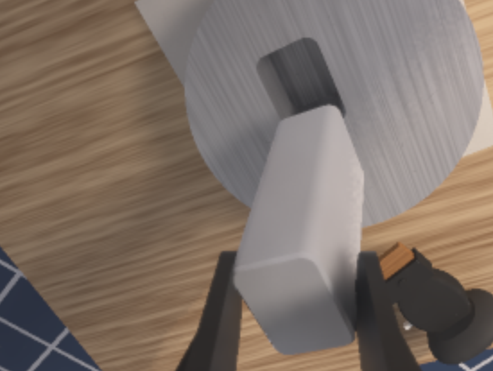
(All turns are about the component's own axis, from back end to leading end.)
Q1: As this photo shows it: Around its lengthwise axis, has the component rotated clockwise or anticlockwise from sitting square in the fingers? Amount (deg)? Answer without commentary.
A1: anticlockwise, 22°
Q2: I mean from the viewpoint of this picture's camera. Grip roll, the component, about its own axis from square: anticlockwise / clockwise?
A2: anticlockwise
